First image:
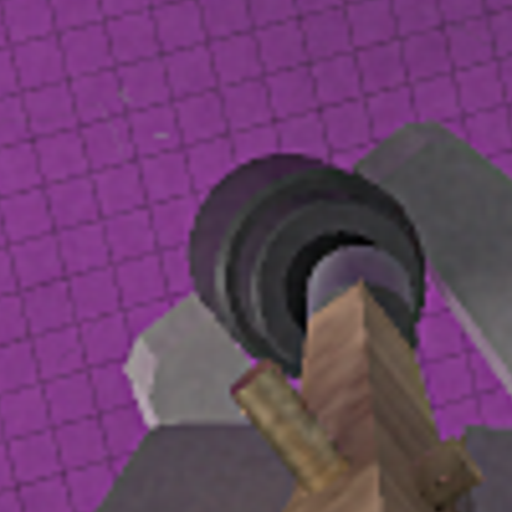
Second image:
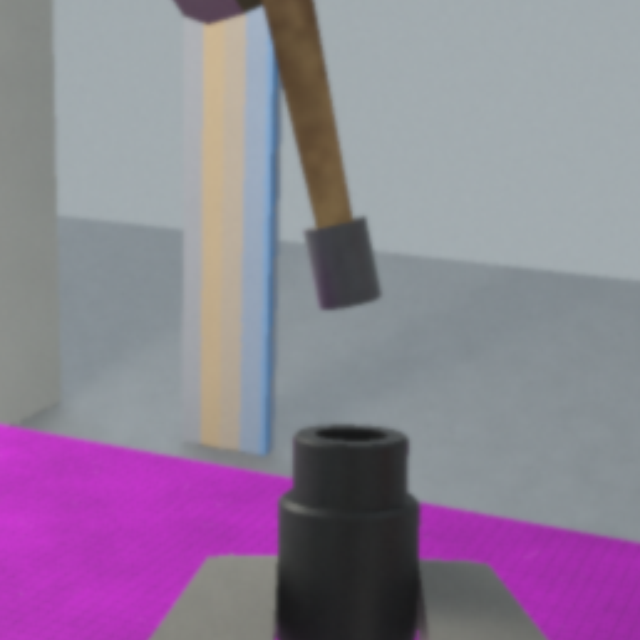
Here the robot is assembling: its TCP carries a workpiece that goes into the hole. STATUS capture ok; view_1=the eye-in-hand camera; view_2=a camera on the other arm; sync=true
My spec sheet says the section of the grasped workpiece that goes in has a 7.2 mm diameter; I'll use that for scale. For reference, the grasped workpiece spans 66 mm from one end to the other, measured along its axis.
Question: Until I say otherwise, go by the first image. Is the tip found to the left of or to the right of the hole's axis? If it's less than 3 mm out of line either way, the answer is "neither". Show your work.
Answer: Tip at (359, 295), hole at (340, 288)
Gap along the axis ≈ 14.5 mm
Pushed straight in, it lands at (320, 270)
Its miss has a component of 19.6 px left
Scale that way ≈ 13.64 px/mm
Offset = 19.6 / 13.64 = 1.4 mm
Answer: neither
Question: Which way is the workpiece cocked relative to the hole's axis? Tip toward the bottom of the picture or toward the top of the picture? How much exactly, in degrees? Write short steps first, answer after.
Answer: Tip at (359, 295)
30 mm back along its center line: (371, 447)
If it were straight, that would be at (460, 362)
The difference has a component of 85.4 px toward the bottom of the picture
At about 17.65 px/mm, that's 85.4 / 17.65 = 4.8 mm
Its rear end leans asin(4.8 / 30) = 9° that way, so its tip points toward the top of the picture
Answer: 9 degrees up
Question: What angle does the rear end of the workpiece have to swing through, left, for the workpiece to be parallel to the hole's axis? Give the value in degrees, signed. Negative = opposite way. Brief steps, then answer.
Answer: Tip at (359, 295)
30 mm back along its center line: (371, 447)
If it were straight, that would be at (460, 362)
The difference has a component of 86.3 px left
At about 17.29 px/mm, that's 86.3 / 17.29 = 5.0 mm
Its rear end leans asin(5.0 / 30) = 10° that way, so its tip points right
Answer: -10
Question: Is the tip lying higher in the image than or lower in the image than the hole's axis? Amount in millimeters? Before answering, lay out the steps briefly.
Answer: Tip at (359, 295), hole at (340, 288)
Gap along the axis ≈ 14.5 mm
Pushed straight in, it lands at (320, 270)
Its miss has a component of 17.8 px toward the top of the picture
Scale that way ≈ 13.87 px/mm
Offset = 17.8 / 13.87 = 1.3 mm
Answer: 1.3 mm higher
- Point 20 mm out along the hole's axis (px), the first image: (396, 325)
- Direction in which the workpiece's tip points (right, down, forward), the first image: [0.02, -0.16, 0.99]
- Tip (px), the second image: (351, 303)
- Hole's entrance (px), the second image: (351, 434)
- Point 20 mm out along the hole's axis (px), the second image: (356, 255)
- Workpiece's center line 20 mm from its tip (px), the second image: (313, 125)
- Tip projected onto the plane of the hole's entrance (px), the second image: (347, 431)
